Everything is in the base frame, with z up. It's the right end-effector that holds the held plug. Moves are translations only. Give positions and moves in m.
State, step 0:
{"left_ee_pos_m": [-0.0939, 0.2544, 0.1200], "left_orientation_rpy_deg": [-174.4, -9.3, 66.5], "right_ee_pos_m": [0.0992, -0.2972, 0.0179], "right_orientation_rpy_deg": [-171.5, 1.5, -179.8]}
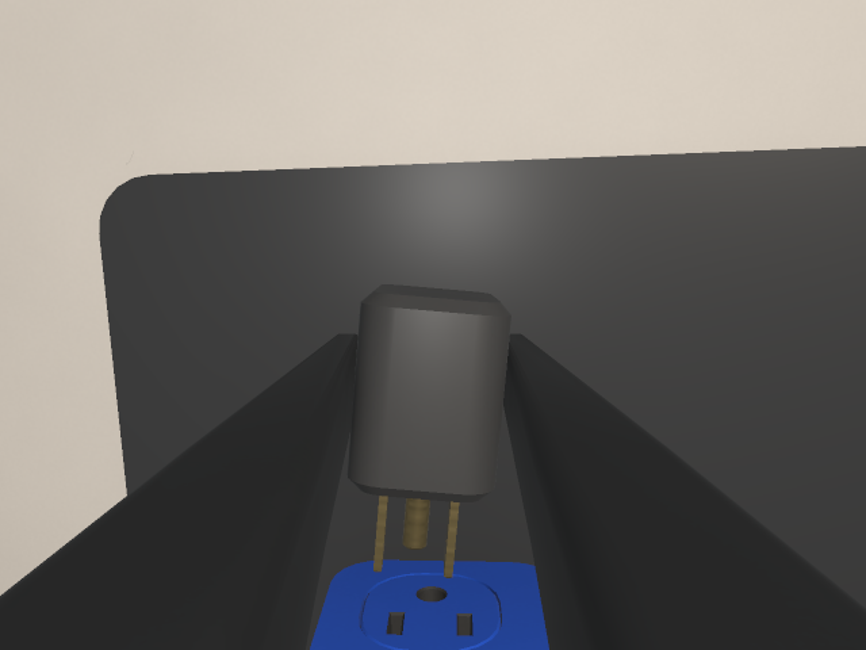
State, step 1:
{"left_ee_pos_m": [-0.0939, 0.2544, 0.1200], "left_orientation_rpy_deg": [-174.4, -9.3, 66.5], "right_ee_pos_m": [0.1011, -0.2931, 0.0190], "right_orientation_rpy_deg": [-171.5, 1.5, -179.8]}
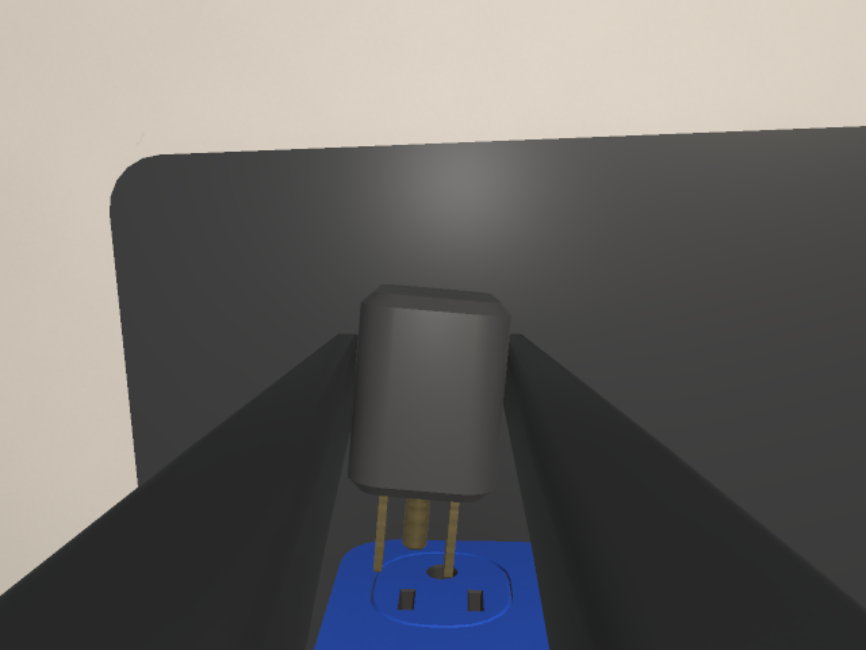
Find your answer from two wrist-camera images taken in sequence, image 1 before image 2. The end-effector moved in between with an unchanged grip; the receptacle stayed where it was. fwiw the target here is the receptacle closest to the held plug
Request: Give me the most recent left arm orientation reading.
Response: [-174.4, -9.3, 66.5]

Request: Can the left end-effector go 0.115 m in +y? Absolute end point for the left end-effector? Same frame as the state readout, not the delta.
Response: [-0.0939, 0.3694, 0.1200]
